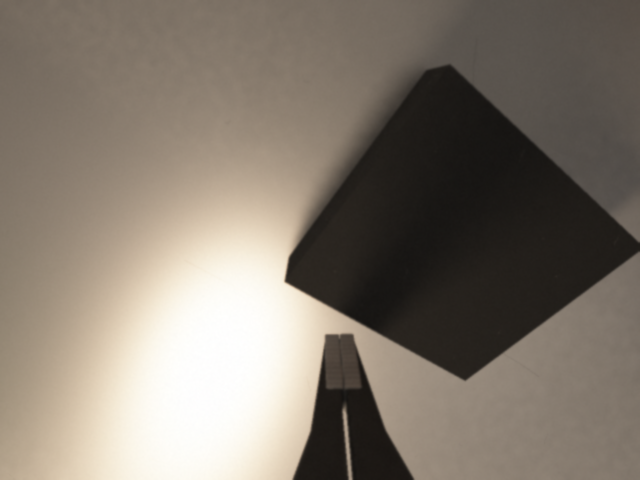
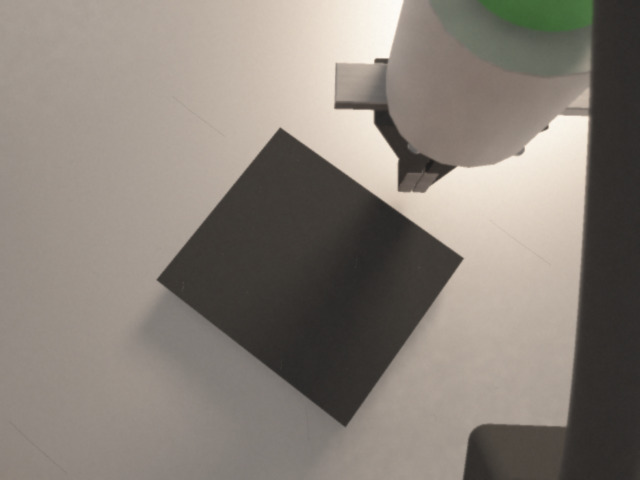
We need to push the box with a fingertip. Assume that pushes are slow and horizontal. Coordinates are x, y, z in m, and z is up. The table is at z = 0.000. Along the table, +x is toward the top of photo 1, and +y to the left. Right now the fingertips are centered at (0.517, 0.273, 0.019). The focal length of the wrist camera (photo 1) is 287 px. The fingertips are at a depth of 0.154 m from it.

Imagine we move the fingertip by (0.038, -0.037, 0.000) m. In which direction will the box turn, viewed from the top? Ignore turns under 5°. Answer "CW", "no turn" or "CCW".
no turn

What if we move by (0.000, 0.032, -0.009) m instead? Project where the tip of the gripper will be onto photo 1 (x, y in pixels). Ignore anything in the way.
(281, 333)

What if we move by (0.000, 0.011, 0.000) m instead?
(317, 345)

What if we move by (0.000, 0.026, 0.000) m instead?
(290, 345)

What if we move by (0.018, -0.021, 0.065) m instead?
(422, 464)

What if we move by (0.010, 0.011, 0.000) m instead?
(317, 331)

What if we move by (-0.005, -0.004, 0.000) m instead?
(346, 352)
